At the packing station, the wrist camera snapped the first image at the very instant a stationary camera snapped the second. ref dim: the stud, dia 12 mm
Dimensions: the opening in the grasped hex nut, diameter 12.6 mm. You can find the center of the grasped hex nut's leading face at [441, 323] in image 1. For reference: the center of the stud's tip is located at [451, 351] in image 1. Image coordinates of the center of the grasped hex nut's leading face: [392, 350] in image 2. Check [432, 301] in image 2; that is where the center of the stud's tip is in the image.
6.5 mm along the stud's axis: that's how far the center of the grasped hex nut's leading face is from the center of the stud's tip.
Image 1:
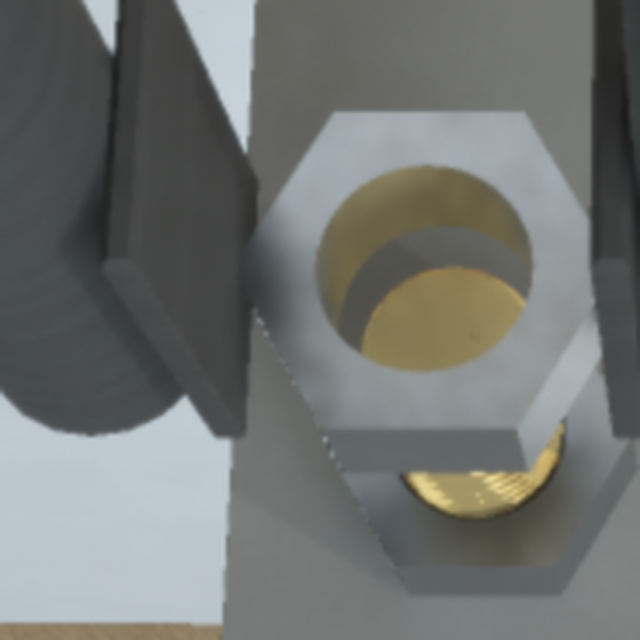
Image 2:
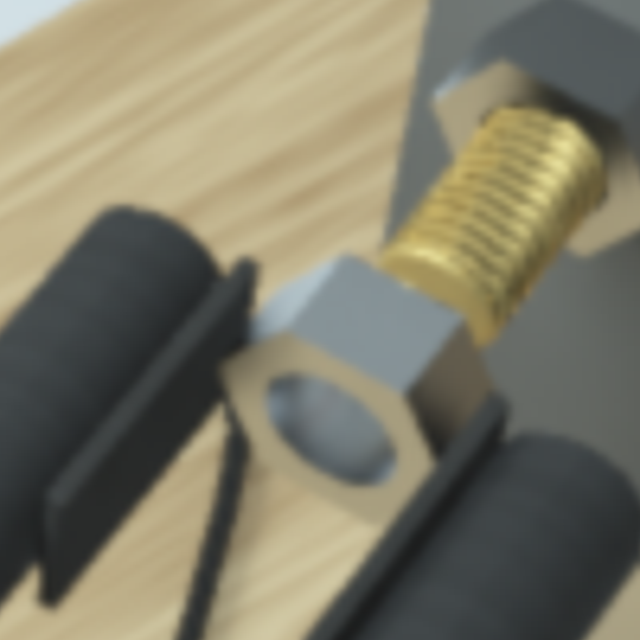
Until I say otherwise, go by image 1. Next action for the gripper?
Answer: It's lined up and straight, so slide it straight on.
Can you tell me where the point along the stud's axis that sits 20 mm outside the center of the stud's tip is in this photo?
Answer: [417, 244]
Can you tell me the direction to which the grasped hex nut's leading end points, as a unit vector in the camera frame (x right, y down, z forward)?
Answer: [0.00, 0.28, 0.96]
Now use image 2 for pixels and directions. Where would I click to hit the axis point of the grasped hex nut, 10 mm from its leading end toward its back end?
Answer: [331, 428]
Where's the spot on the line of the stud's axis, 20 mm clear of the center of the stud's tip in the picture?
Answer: [310, 458]
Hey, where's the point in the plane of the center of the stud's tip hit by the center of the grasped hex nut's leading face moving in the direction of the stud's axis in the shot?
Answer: [432, 300]
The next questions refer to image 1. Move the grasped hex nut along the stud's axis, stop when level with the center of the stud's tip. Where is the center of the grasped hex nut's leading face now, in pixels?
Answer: [452, 355]
